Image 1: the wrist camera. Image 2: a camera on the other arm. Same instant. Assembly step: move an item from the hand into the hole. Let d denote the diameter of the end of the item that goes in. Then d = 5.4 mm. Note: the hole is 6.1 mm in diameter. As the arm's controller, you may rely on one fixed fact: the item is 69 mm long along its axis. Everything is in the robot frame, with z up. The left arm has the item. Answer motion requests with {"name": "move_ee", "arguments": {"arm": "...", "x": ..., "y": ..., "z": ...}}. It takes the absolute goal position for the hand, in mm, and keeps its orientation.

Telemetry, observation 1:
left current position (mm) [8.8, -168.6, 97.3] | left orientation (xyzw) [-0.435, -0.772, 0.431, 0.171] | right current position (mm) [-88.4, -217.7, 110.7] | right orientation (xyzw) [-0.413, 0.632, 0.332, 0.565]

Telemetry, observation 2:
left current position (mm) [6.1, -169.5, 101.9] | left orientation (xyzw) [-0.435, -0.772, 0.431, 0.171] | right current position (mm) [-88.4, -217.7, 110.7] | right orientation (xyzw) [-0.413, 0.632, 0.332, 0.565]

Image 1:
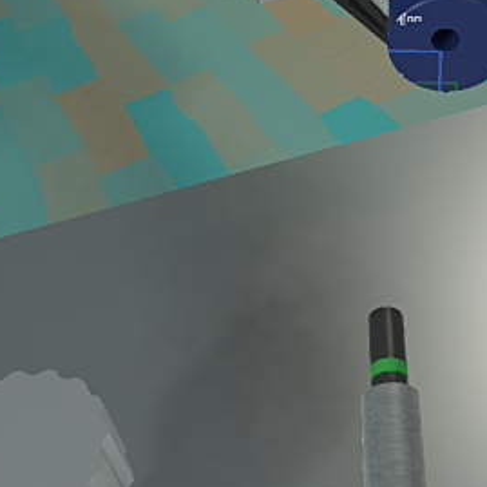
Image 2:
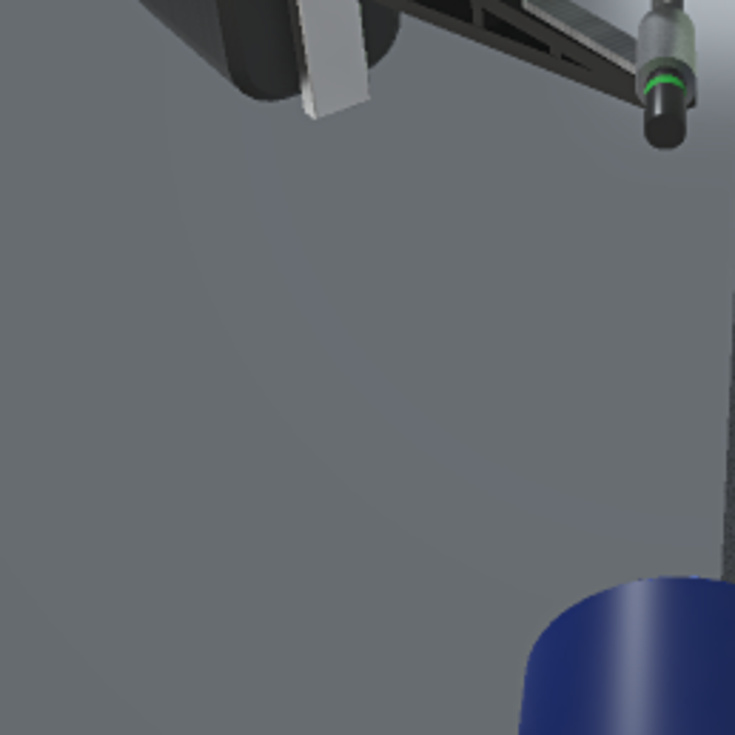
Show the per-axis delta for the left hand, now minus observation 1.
[-2.7, -0.9, 4.6]
